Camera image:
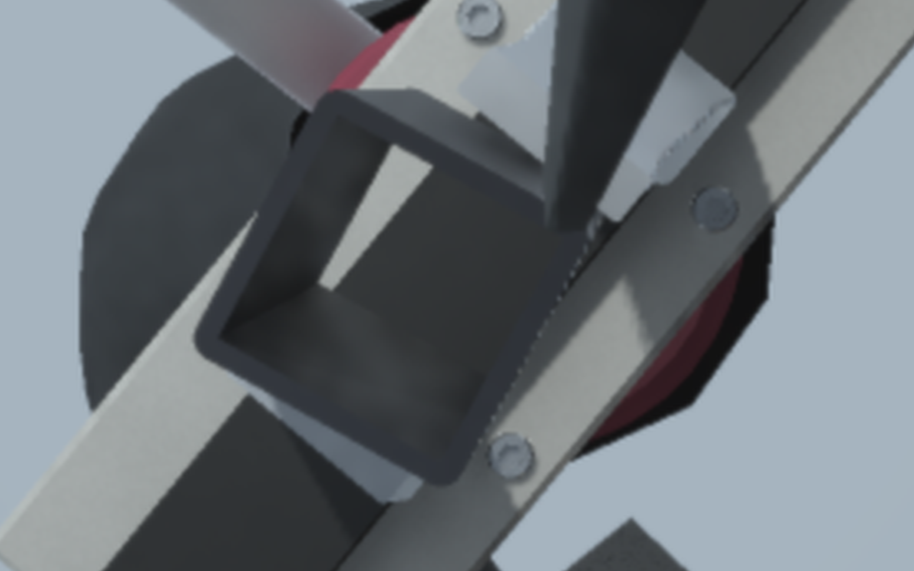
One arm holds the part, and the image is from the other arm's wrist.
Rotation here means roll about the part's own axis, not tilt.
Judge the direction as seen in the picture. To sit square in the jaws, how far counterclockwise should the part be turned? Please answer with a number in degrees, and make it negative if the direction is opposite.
-11

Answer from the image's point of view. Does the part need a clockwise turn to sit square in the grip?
yes
